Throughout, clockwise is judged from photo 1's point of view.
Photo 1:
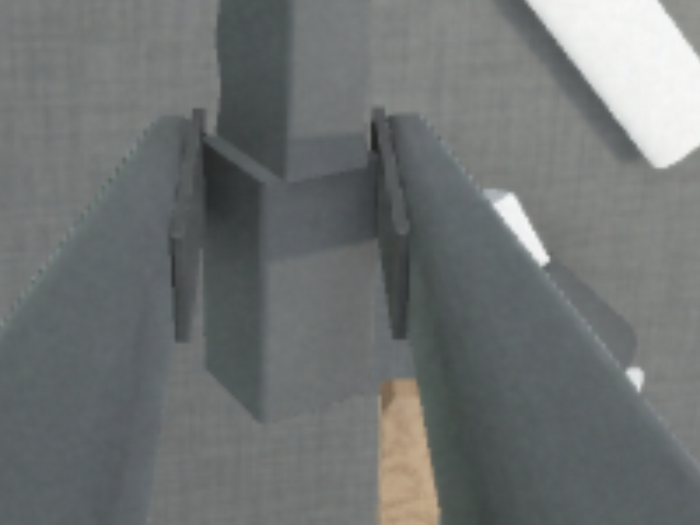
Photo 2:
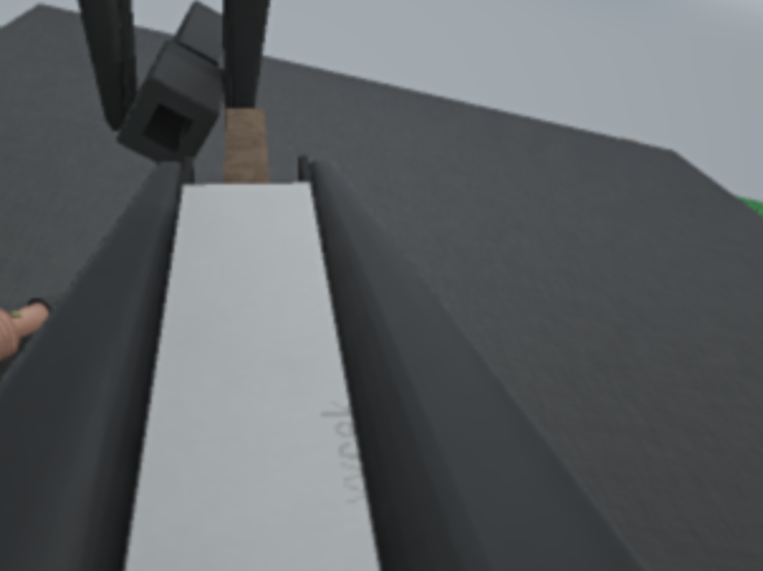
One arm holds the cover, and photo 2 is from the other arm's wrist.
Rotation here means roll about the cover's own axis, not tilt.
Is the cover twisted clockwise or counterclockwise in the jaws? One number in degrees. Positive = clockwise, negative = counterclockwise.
-30
